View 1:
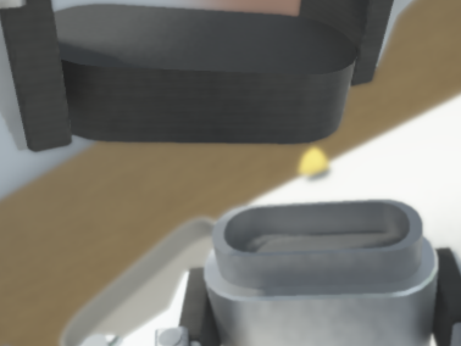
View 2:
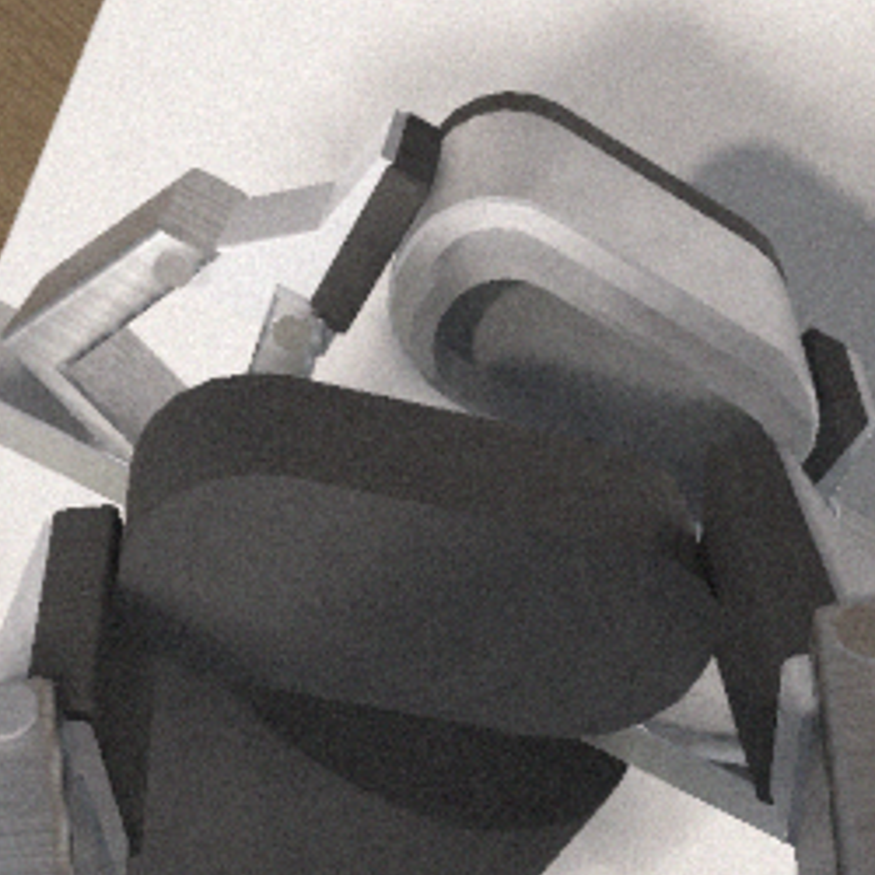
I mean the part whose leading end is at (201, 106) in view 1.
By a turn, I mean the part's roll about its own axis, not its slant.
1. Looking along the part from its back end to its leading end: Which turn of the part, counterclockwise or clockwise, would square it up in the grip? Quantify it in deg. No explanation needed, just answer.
counterclockwise, 23.2°

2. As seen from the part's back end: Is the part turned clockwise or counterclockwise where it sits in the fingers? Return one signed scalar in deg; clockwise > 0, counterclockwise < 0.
23.2

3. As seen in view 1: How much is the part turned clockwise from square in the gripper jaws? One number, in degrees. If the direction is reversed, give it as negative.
23.2

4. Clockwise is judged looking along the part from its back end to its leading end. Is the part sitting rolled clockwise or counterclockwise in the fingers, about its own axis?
clockwise
